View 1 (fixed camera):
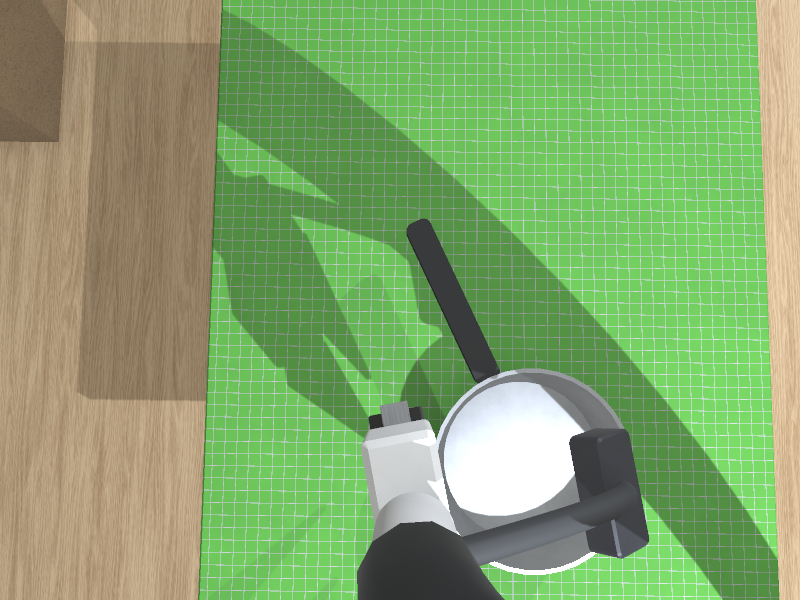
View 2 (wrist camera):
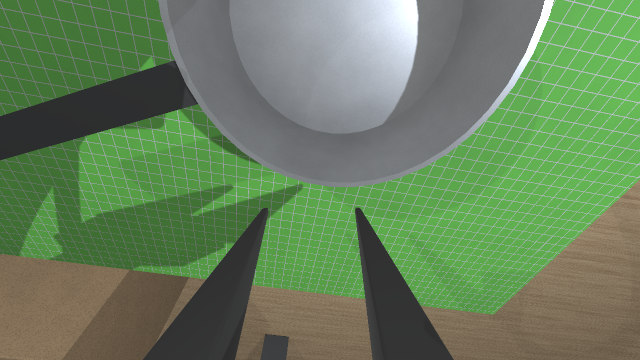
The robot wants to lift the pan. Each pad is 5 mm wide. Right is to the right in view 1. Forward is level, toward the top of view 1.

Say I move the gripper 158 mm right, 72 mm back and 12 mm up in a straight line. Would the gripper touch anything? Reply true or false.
false
